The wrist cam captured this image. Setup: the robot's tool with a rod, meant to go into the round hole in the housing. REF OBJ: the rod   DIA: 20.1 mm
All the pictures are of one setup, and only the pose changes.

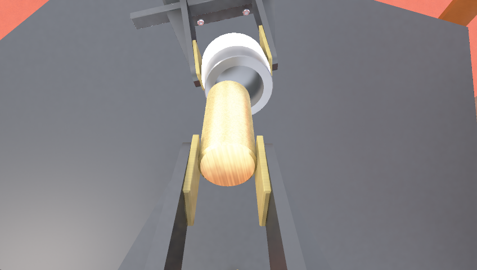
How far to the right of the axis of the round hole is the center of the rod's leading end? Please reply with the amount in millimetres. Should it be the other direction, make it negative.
-6
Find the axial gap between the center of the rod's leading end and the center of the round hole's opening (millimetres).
11

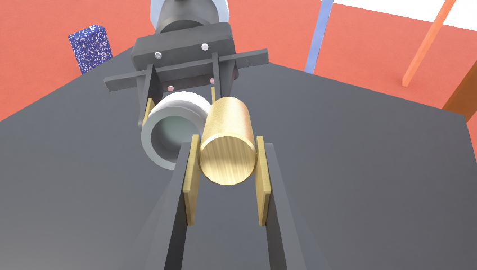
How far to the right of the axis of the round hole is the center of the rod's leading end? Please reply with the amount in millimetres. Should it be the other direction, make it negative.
21
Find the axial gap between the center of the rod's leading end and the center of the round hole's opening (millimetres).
1

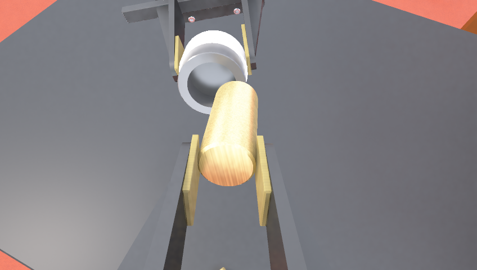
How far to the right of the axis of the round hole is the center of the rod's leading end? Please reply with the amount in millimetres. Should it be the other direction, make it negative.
12
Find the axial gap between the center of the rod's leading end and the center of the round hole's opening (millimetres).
14

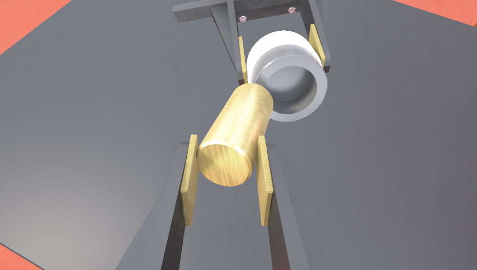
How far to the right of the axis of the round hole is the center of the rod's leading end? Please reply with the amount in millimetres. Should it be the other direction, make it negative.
-18
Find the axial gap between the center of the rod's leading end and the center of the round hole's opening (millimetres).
3

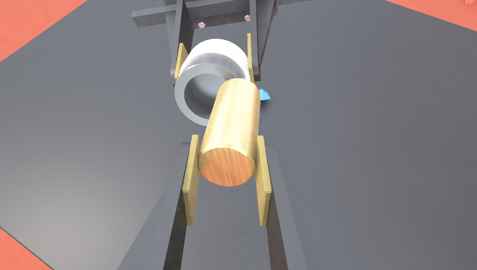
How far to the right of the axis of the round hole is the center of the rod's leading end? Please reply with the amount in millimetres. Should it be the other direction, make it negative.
14
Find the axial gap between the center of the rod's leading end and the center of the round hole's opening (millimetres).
4

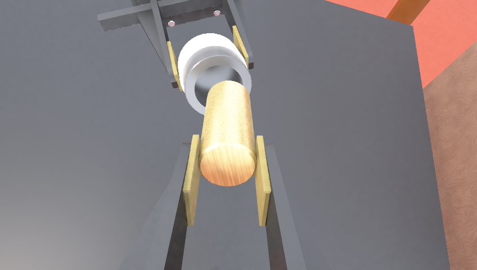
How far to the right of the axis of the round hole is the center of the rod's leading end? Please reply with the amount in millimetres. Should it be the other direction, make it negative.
2
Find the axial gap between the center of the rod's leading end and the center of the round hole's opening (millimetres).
14

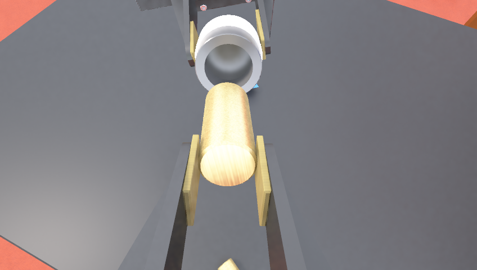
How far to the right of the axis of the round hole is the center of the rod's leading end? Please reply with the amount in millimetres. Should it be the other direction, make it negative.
0
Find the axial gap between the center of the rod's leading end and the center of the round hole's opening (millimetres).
21

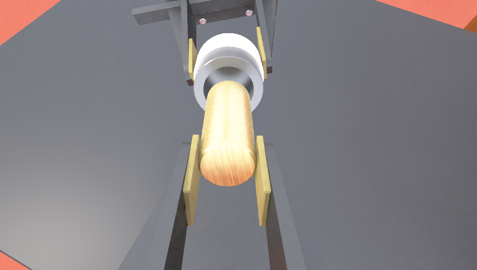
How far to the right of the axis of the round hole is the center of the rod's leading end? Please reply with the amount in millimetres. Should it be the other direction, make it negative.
0
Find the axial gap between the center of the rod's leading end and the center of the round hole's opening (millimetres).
9
